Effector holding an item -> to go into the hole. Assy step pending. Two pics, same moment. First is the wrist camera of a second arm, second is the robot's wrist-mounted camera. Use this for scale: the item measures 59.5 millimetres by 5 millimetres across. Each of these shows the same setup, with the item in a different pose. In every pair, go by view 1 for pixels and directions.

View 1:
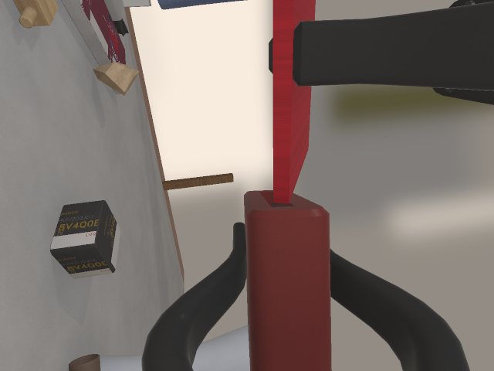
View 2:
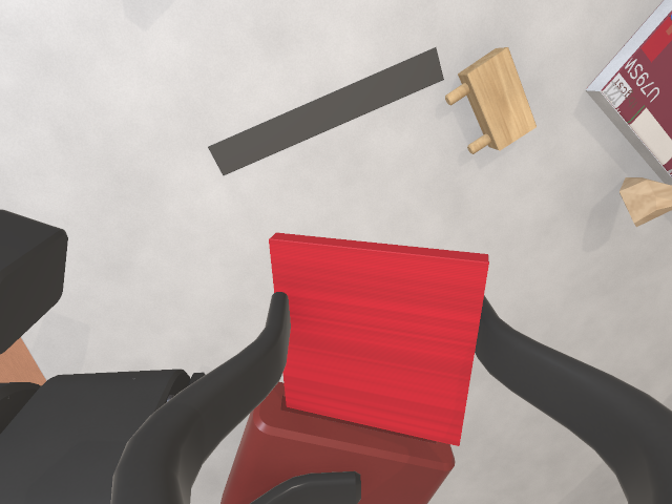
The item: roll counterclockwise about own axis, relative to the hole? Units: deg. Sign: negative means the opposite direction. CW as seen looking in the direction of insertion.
-18
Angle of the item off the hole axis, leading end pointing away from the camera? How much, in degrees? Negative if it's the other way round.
20
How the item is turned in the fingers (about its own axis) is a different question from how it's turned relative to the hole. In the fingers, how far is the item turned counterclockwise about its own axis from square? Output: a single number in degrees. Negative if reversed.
-18
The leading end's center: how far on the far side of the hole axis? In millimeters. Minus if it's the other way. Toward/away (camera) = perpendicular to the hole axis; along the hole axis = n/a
-0.4
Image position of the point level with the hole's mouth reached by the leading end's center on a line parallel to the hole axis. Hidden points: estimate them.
[295, 196]

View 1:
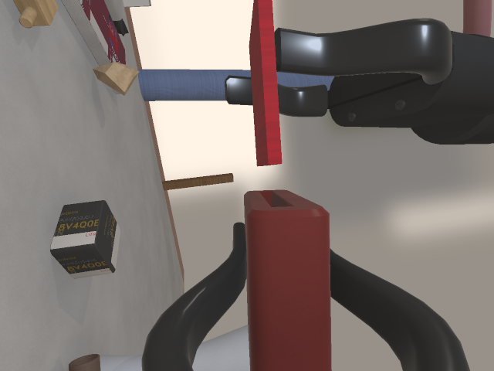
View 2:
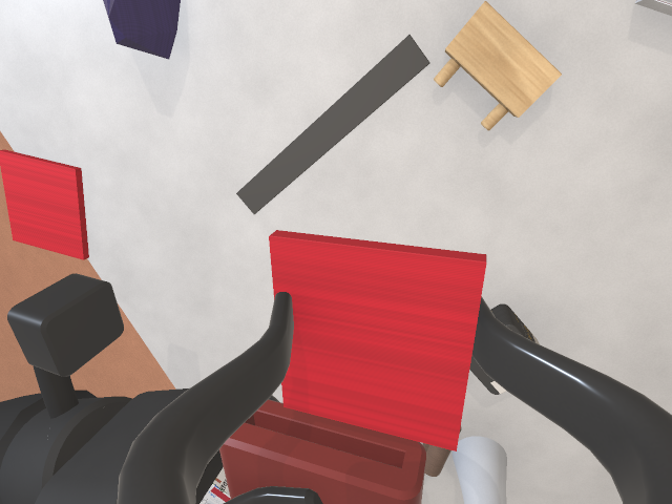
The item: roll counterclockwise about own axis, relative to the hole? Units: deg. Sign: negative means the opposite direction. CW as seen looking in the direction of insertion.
1
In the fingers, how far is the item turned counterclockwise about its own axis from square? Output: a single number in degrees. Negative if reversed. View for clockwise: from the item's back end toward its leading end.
-20
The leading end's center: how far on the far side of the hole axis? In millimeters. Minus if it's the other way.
16.9
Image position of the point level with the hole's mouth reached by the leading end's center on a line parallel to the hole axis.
[267, 193]

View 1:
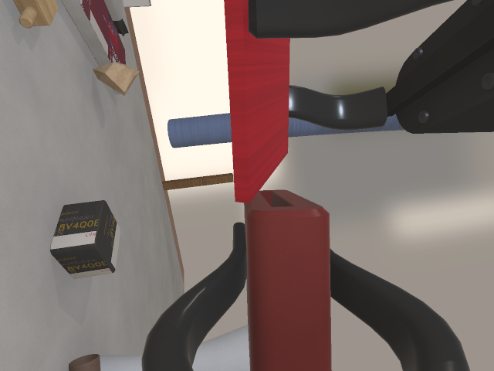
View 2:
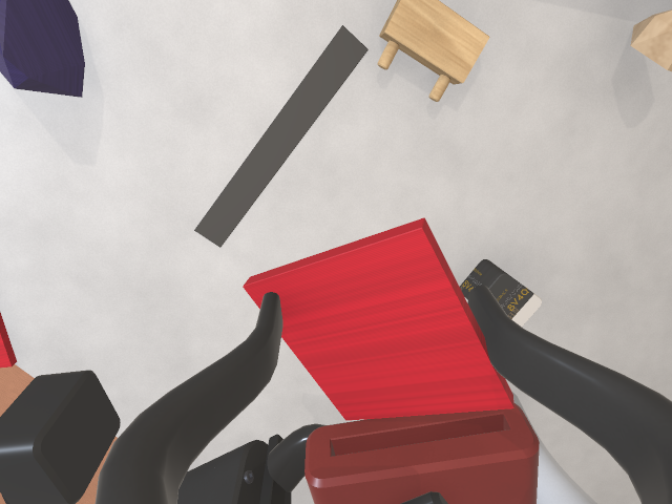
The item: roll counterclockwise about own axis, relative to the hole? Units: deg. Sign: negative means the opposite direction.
-21
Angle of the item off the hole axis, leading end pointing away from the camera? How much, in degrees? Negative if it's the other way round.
19
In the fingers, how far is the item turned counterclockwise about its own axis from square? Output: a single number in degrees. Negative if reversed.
-21
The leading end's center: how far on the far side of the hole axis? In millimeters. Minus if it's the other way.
2.4
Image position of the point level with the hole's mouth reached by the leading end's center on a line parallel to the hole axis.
[267, 196]

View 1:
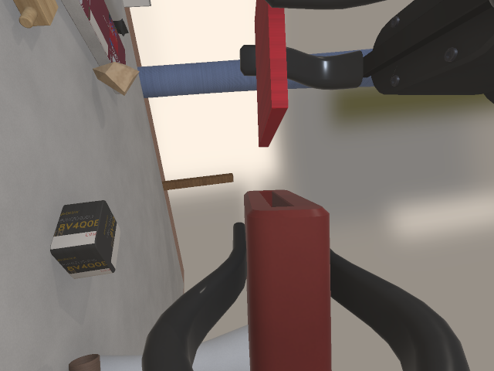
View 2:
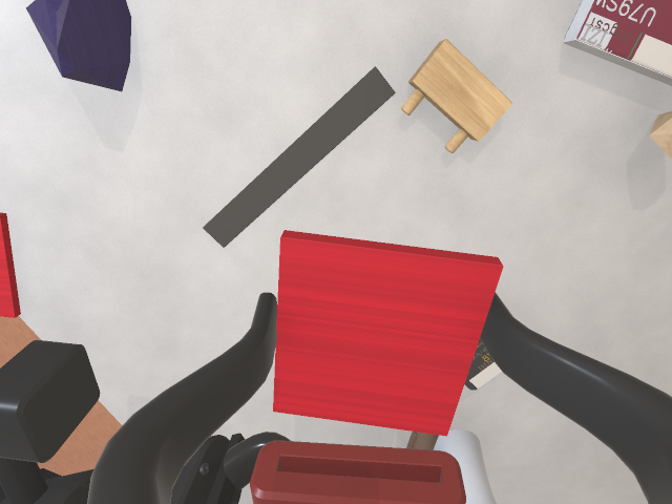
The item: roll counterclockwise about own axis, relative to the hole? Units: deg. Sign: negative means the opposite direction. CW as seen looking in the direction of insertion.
0
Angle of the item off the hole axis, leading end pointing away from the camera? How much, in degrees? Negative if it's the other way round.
-7
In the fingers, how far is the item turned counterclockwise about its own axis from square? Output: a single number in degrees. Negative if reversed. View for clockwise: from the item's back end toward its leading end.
-6
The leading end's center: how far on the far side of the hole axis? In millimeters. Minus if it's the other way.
0.0
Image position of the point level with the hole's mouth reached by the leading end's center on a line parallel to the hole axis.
[271, 196]
